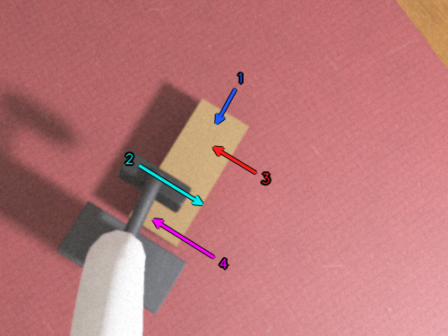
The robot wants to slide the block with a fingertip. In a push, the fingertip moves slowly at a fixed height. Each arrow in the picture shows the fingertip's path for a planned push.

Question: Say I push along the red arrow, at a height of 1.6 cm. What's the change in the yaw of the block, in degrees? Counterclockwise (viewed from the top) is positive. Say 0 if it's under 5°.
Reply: 17
